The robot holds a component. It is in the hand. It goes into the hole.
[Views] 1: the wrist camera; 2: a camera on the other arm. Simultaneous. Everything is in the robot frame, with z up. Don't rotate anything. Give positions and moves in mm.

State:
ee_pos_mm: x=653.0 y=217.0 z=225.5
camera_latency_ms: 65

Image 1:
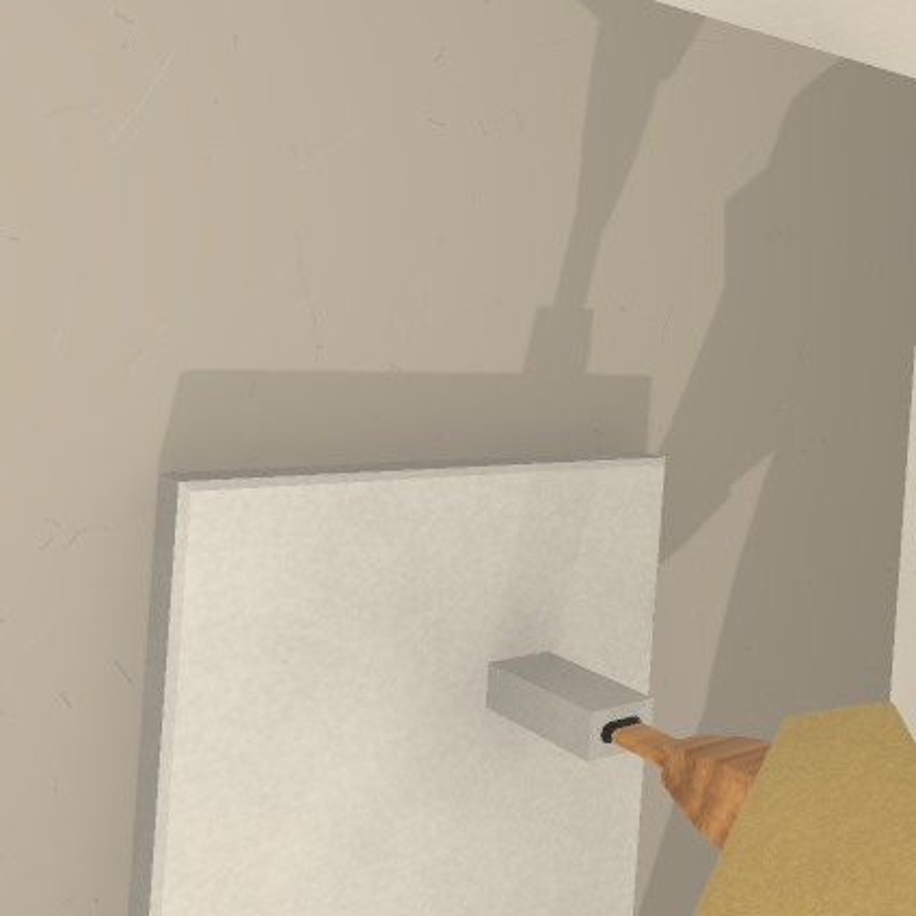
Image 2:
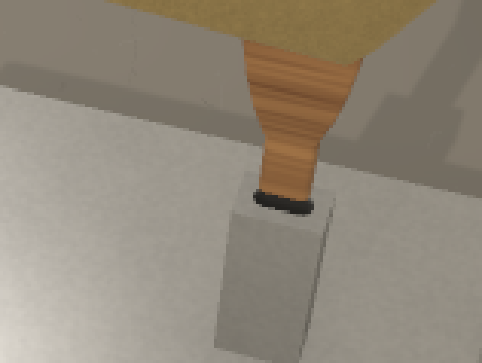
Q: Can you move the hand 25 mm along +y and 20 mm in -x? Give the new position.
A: x=633.0 y=242.0 z=225.5
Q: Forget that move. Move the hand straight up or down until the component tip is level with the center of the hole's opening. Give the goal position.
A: x=653.0 y=217.0 z=224.3
